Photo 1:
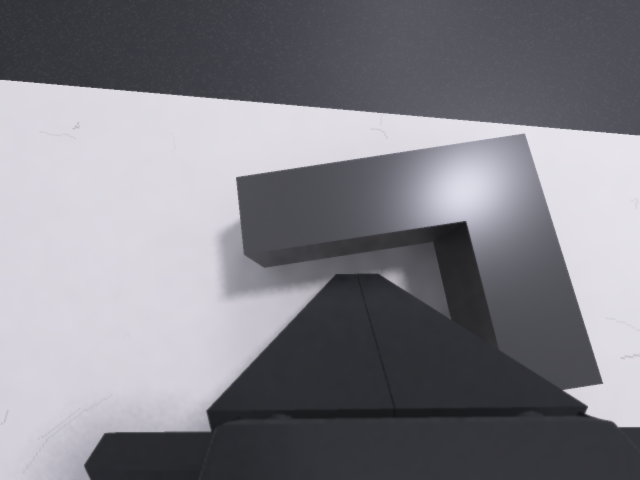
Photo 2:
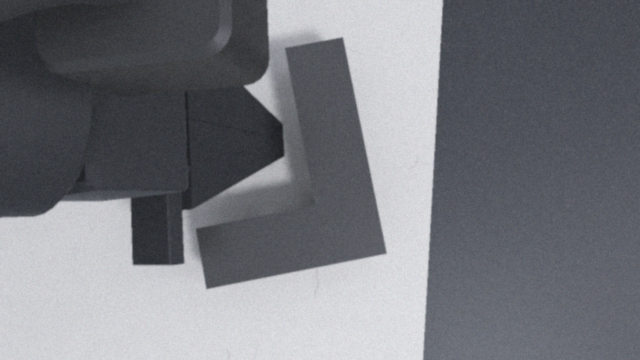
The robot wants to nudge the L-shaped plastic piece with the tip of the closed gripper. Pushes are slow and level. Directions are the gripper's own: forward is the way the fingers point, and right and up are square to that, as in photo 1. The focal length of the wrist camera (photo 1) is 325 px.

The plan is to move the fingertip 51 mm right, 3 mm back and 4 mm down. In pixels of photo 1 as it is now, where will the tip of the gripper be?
(505, 291)

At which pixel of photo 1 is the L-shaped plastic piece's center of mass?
(421, 238)

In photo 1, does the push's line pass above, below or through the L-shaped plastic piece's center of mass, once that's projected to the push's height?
Below it

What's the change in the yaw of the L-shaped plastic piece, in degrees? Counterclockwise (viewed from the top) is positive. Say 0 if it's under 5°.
31

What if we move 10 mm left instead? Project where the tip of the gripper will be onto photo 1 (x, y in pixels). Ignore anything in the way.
(326, 280)
